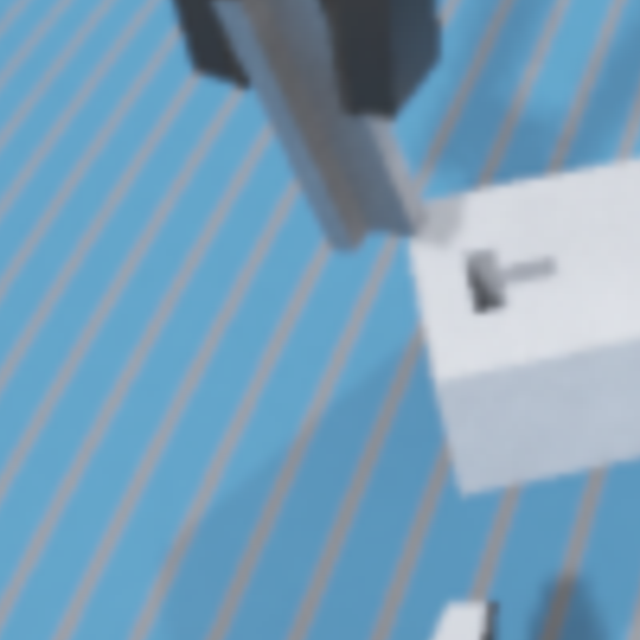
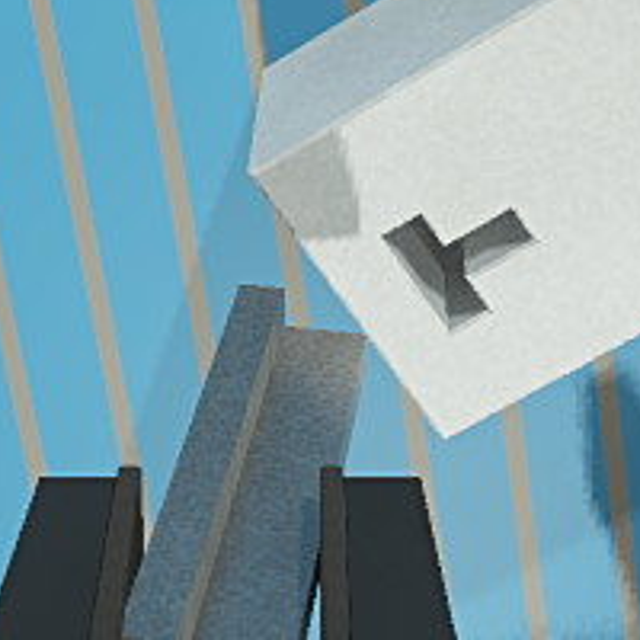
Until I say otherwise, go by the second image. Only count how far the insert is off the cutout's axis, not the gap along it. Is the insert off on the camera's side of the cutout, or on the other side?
the other side
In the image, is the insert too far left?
Yes
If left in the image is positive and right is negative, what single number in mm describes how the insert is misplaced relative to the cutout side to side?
+15.3 mm
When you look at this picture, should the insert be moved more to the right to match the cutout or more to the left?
right
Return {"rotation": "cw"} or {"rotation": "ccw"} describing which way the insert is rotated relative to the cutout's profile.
{"rotation": "cw"}
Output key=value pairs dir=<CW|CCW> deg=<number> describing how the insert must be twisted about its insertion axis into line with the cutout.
dir=CCW deg=34
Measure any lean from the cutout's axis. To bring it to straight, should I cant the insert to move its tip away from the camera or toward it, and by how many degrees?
Tip away from the camera, 4°
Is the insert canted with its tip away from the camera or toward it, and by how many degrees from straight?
Tip toward the camera, 4°
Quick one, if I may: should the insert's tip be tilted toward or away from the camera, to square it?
Away
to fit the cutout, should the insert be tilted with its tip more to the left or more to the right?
left
